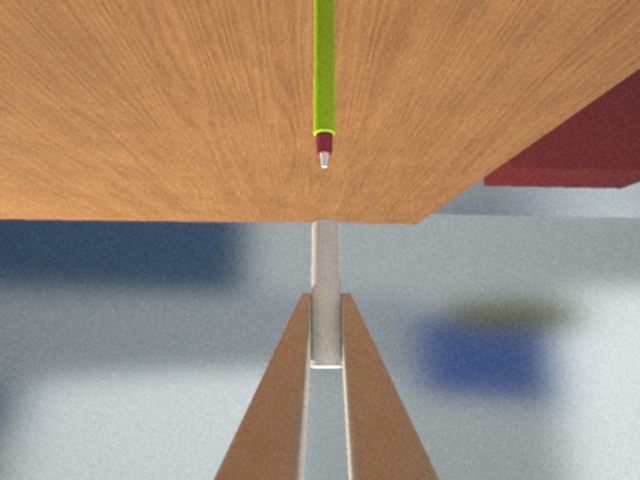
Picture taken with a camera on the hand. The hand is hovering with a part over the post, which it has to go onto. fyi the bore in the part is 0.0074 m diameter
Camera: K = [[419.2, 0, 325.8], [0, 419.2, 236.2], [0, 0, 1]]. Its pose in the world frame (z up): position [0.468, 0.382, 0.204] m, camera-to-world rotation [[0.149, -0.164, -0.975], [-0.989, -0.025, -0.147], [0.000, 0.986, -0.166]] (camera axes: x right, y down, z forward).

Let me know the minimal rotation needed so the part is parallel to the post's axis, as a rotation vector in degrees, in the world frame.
[2, -12, 0]
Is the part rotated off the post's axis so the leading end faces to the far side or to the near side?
Far side
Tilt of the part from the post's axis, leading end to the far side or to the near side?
Far side
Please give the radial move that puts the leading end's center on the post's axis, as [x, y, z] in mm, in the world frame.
[-2.3, 0.4, 0.0]
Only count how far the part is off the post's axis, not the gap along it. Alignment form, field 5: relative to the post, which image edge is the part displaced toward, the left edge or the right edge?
Right edge
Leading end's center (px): (326, 224)
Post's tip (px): (324, 166)
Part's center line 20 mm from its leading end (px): (326, 278)
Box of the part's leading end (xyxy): [312, 218, 340, 229]
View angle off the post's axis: 71 degrees
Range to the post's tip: 15.8 cm
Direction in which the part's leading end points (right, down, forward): [0.00, -0.93, 0.36]
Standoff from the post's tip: 22 mm
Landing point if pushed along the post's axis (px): (326, 164)
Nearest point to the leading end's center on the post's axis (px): (324, 225)
